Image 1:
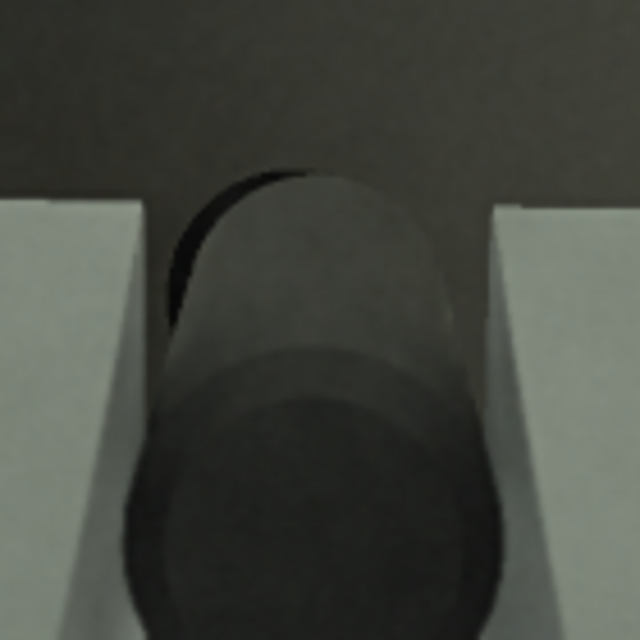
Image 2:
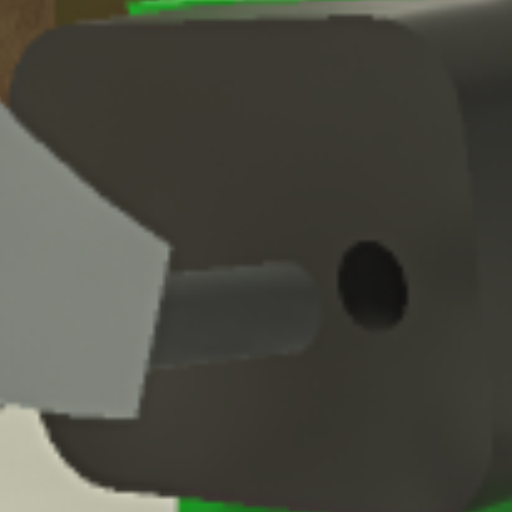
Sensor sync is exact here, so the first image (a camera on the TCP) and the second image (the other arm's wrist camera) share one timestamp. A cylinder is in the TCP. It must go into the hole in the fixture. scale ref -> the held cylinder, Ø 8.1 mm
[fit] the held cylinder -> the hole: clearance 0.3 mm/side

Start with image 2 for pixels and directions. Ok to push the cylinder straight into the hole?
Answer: Not yet. Tilt the cylinder's back end 5° toward the bottom of the picture and 6° to the far side, pivoting on its tip. Then slide it straight in.
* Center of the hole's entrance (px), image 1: (291, 295)
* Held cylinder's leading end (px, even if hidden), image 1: (316, 300)
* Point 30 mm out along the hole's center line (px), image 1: (374, 321)
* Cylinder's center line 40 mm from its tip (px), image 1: (313, 541)
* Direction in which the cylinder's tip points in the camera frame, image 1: [0.00, 0.09, 1.00]
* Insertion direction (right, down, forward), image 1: [-0.08, 0.19, 0.98]
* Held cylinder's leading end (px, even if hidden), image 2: (293, 306)
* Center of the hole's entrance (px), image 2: (372, 286)
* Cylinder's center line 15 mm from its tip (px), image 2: (182, 319)
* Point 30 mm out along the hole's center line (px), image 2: (136, 344)
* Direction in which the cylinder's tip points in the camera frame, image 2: [0.66, 0.02, 0.75]
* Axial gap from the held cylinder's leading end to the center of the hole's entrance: 10.5 mm
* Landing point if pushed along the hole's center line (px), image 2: (372, 287)
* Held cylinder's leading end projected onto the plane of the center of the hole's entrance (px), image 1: (292, 293)
